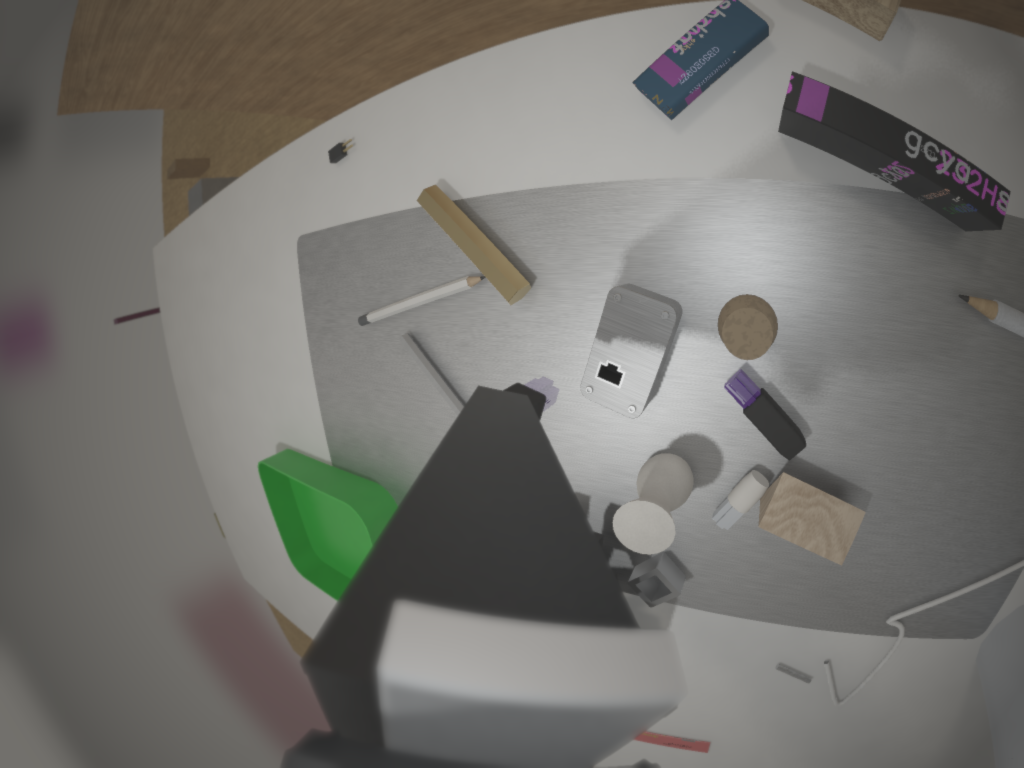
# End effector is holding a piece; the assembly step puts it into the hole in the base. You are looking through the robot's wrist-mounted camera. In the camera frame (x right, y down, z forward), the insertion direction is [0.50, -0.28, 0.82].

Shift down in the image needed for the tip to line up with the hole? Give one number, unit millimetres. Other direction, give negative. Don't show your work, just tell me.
3.7

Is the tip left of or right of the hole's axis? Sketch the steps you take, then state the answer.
Tip at (545, 390), hole at (610, 375)
Gap along the axis ≈ 44.9 mm
Pushed straight in, it lands at (585, 363)
Its miss has a component of 25.4 px left
Scale that way ≈ 1.89 px/mm
Offset = 25.4 / 1.89 = 13.4 mm
Answer: left

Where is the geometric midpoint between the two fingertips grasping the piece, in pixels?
(495, 421)

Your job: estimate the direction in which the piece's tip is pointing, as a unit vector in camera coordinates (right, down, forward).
[0.50, -0.28, 0.82]

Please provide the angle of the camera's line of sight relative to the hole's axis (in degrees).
24°

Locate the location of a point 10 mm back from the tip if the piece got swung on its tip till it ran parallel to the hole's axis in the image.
(534, 397)
